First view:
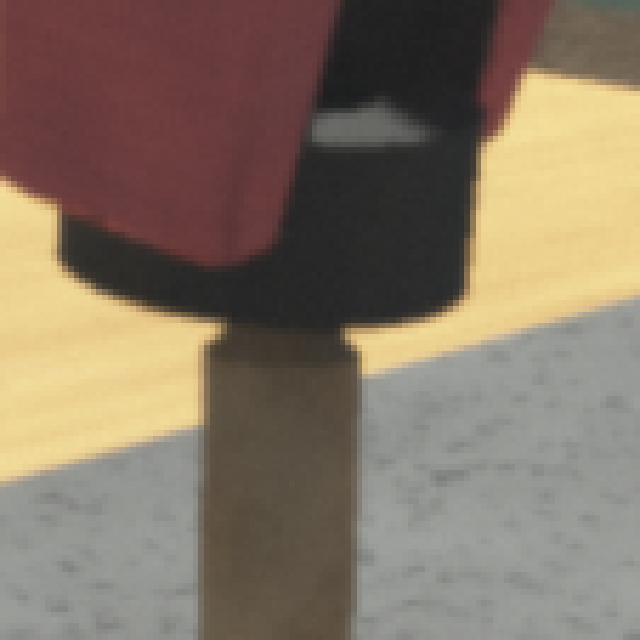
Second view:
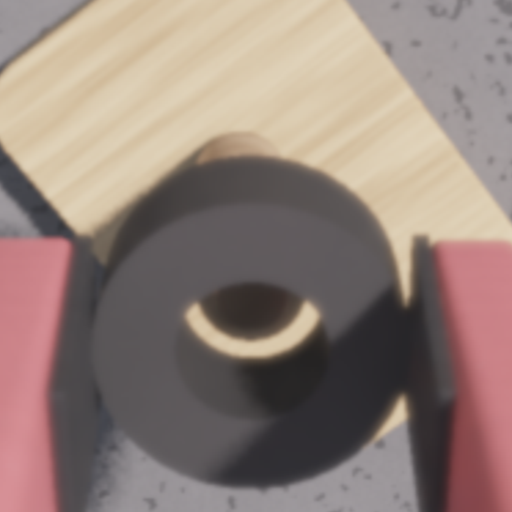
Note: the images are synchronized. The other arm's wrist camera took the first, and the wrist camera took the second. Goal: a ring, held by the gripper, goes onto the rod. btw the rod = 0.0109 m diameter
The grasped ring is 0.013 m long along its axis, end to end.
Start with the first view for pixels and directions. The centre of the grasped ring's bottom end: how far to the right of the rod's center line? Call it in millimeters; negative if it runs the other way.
-1.5
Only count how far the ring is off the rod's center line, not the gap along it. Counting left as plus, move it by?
-1.5 mm
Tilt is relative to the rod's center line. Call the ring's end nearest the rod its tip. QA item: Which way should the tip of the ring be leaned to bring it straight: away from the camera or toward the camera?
The tip should be leaned 4° toward the camera.
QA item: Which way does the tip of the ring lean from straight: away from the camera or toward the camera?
The tip leans 4° away from the camera.
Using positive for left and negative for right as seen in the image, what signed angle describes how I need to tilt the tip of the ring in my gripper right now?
-3°
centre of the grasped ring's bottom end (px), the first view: [262, 273]
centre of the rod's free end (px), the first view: [283, 322]
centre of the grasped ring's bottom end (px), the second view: [252, 292]
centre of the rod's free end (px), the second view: [252, 297]
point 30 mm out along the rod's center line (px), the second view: [264, 425]
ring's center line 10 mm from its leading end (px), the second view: [252, 339]
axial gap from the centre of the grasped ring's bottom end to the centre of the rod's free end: 3.2 mm
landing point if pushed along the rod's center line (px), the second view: [251, 281]
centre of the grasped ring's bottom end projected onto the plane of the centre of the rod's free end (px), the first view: [261, 319]
